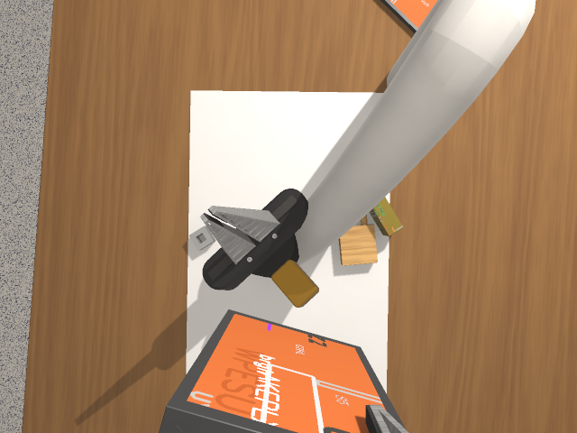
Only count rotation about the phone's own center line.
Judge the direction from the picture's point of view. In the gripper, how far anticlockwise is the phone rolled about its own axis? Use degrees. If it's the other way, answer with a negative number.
-16
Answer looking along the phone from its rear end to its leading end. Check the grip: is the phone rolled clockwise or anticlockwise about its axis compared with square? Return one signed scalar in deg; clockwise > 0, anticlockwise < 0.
+16
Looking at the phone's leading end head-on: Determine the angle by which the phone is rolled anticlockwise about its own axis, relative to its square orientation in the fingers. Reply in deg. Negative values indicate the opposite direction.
+16
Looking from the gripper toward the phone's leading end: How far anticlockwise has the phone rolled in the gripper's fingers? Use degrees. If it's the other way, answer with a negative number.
-16
